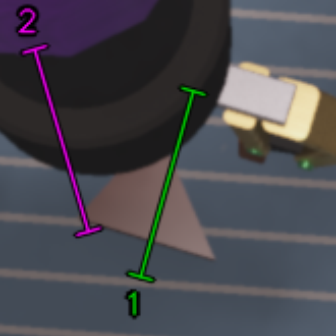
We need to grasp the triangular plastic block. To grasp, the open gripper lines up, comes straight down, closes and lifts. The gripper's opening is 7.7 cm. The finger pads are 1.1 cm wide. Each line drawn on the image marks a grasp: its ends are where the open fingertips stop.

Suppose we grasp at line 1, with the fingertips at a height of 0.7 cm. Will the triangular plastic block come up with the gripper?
Yes.
